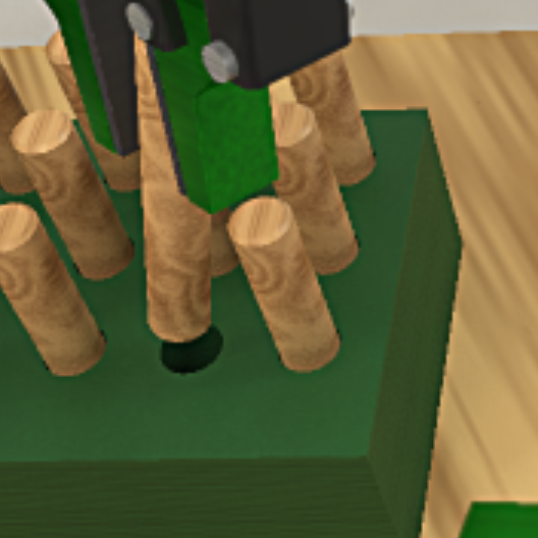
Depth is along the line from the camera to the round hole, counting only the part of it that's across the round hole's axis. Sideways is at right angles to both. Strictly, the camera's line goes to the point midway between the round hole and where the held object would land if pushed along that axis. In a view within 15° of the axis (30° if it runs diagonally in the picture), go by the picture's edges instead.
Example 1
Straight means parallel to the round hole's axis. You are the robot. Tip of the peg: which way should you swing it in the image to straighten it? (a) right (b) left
a
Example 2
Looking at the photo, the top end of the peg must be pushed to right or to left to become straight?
left
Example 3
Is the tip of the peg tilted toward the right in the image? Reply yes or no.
no
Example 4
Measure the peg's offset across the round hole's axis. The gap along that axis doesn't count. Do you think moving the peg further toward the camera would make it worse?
Yes
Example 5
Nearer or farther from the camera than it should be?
nearer
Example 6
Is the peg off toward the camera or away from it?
toward
